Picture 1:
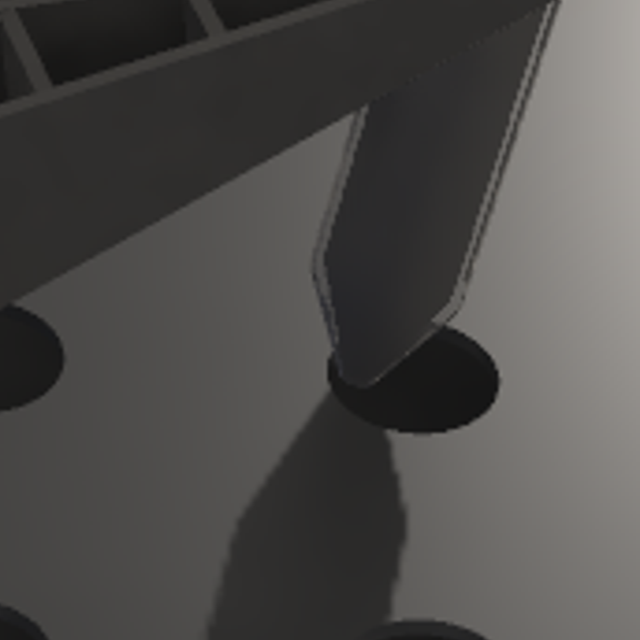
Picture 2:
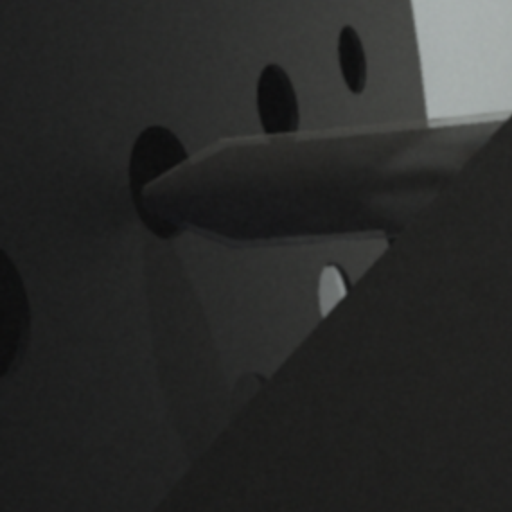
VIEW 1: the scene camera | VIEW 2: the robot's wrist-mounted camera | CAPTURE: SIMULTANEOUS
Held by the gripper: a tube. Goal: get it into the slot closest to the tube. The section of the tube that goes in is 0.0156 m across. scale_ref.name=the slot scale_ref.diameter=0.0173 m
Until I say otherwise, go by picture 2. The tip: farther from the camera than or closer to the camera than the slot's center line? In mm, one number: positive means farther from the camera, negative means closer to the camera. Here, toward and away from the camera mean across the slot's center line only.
-5.2
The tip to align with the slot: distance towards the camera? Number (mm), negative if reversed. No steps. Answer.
-5.2
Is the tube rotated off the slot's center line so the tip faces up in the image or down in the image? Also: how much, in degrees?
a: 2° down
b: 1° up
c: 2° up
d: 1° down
c
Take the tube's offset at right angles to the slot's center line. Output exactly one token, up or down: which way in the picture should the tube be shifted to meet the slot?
up
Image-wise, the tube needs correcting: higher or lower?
Higher
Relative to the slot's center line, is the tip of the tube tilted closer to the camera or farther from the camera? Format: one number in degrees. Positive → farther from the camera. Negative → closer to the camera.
-9
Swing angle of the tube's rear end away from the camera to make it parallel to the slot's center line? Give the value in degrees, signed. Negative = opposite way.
-9
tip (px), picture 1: [357, 373]
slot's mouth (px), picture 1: [413, 375]
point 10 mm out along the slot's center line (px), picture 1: [421, 300]
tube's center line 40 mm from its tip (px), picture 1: [447, 87]
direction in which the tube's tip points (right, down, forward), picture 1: [-0.16, 0.76, 0.63]
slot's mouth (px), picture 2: [163, 182]
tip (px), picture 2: [147, 198]
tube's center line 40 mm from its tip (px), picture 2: [400, 179]
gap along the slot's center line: 0.5 mm
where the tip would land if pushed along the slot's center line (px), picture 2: [145, 199]
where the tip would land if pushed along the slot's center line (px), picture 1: [357, 377]
